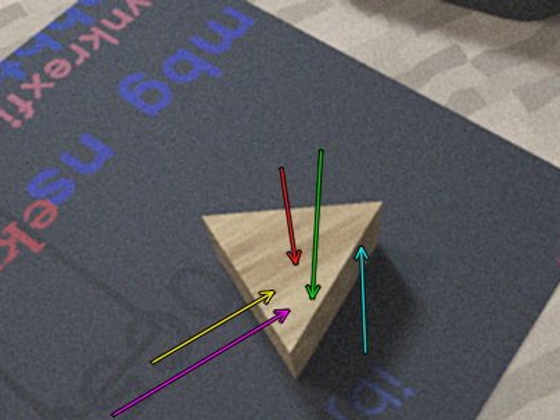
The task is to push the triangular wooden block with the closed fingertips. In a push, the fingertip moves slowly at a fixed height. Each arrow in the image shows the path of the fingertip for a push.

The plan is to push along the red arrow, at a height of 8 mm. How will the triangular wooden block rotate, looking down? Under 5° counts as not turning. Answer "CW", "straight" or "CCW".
straight
